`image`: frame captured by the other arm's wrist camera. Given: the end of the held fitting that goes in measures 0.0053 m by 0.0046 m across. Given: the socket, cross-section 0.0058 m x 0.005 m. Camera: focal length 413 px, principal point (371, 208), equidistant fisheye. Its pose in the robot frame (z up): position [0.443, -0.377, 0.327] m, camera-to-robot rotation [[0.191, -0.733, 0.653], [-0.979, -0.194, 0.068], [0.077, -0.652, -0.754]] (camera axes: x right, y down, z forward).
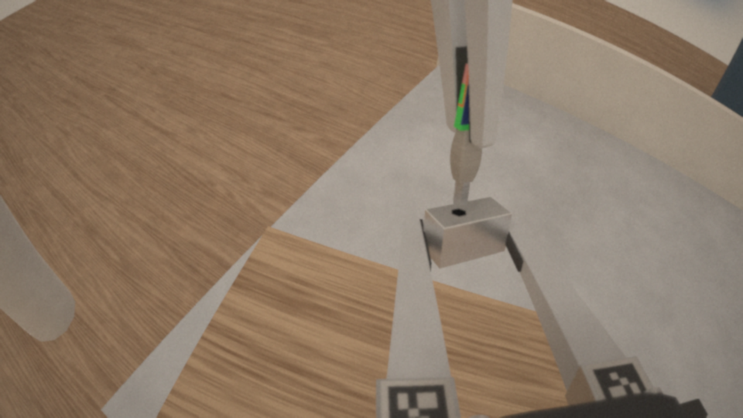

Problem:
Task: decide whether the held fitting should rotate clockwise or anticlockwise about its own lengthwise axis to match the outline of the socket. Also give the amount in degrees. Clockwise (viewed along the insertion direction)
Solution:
Can't tell exactly from this view: probably between 22 degrees clockwise and 7 degrees anticlockwise. I'd look again from closer, or from another side.

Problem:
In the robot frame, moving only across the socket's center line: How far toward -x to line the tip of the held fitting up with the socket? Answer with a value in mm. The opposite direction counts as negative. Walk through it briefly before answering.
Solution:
Move to the right ≈ 0.0 mm, along [-0.04, -0.99, 0.15]
Move away from the viewer ≈ 2.0 mm, along [0.95, -0.09, -0.31]
x: 0.0 × -0.04 + 2.0 × 0.95 = 1.9 mm
So: -1.9

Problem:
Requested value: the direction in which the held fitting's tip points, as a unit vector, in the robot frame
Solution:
[-0.31, -0.12, -0.94]

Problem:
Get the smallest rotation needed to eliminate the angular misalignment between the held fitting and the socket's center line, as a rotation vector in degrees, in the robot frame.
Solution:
[-1, 1, 0]

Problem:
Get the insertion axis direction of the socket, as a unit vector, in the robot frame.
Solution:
[-0.32, -0.13, -0.94]

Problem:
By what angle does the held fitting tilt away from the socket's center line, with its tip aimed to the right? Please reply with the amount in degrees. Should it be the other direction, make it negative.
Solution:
-1

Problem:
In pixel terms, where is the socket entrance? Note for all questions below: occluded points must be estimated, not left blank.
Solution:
(458, 212)

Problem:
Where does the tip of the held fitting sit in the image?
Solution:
(459, 202)

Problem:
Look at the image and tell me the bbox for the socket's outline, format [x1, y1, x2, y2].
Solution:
[451, 208, 466, 216]

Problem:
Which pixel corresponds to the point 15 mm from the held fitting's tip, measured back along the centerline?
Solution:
(465, 160)

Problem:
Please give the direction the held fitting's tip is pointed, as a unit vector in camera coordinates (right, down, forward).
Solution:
[-0.01, 0.86, 0.50]

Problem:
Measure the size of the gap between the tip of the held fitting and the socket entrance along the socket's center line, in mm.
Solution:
4.9

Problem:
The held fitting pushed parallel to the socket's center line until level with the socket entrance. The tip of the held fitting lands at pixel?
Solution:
(458, 215)
